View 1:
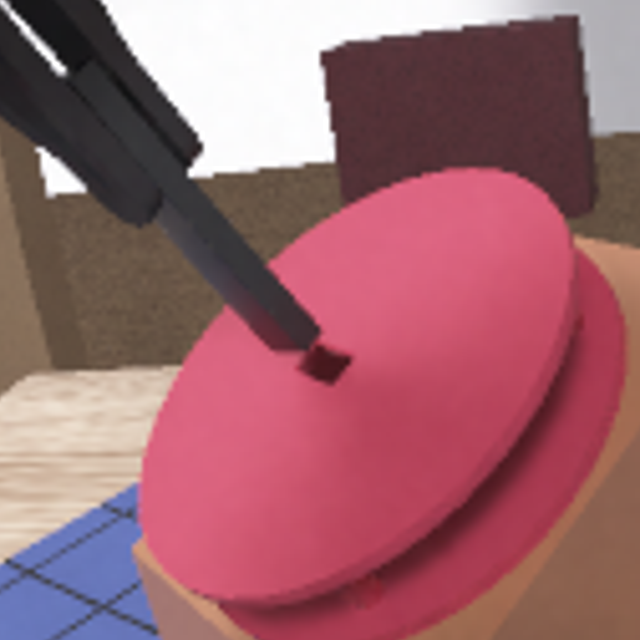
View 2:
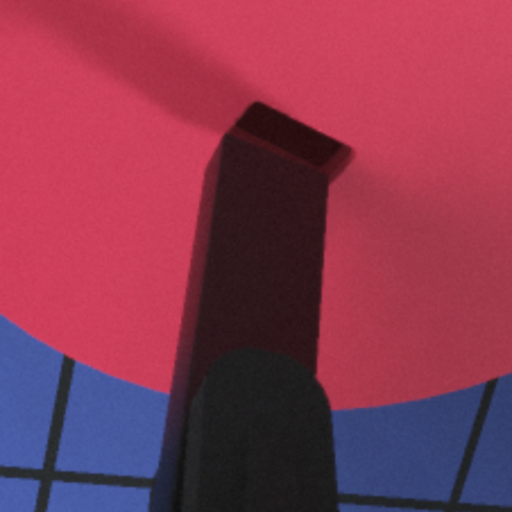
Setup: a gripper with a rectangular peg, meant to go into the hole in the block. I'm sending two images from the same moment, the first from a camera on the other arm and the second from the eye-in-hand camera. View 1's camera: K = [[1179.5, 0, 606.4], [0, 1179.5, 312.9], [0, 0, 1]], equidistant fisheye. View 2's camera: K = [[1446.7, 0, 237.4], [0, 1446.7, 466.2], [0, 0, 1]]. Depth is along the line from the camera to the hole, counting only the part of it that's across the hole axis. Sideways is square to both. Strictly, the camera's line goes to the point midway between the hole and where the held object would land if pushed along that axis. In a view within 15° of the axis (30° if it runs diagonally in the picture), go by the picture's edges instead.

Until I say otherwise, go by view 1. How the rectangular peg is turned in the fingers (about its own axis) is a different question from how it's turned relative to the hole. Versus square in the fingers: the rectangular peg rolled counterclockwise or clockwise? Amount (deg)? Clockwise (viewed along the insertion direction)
5 degrees clockwise
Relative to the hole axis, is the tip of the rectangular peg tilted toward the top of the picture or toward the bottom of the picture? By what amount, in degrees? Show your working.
Tip at x=297, y=342
50 mm back along its center line: x=85, y=97
If it were straight, that would be at x=82, y=111
The difference has a component of 11.7 px toward the top of the picture
At about 7.22 px/mm, that's 11.7 / 7.22 = 1.6 mm
Its tail end leans asin(1.6 / 50) = 2° that way, so its tip points toward the bottom of the picture
Answer: 2 degrees down
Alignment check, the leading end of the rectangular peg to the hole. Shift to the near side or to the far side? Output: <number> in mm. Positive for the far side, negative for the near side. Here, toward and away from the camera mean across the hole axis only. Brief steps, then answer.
View 1: tip at x=297, y=342, hole at x=324, y=362
View 2: tip at x=267, y=171, hole at x=289, y=146
Let g be the gap along the axis, d the offset away from view 1's camera, and s the offset downward in view 1
s ≈ 0.7 mm
In view 1 it looks 5.2 mm out along the axis: 0.86 g + 0.52 d = 5.2
In view 2 it looks 2.2 mm out along the axis: 0.68 g - 0.53 d + 0.5 s = 2.2
Solving: g = 4.6 mm, d = 2.4 mm
Answer: -2.4
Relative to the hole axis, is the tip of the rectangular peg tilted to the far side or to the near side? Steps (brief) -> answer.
If it were straight, the rectangular peg would be seen about 60° from end-on
It's seen about 68° from end-on
Its tail end leans 68 - 60 = 8° to the far side, so its tip points to the near side
Answer: near side
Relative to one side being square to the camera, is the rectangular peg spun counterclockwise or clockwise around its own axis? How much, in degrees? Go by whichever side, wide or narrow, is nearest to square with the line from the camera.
Hard to tell from this view: probably between 9 degrees counterclockwise and 43 degrees counterclockwise. A closer look or another angle would help.
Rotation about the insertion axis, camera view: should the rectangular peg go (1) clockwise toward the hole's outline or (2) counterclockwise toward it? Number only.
1
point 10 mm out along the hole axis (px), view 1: x=284, y=321
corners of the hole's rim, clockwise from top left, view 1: x=316, y=341, x=354, y=356, x=331, y=384, x=295, y=368
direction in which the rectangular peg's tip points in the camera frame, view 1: [0.51, 0.70, 0.51]
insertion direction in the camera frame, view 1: [0.46, 0.64, 0.62]
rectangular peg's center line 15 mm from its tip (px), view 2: x=255, y=278
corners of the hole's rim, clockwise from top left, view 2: x=255, y=102, x=355, y=152, x=321, y=187, x=223, y=140
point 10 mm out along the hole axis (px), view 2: x=290, y=222
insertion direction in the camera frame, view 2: [0.01, -0.82, 0.57]
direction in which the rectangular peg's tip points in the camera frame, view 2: [0.08, -0.75, 0.66]
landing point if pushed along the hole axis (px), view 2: x=267, y=137
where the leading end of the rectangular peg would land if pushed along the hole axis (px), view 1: x=315, y=360
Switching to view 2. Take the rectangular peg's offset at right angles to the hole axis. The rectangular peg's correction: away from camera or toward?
Away from the camera.
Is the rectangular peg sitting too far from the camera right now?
No
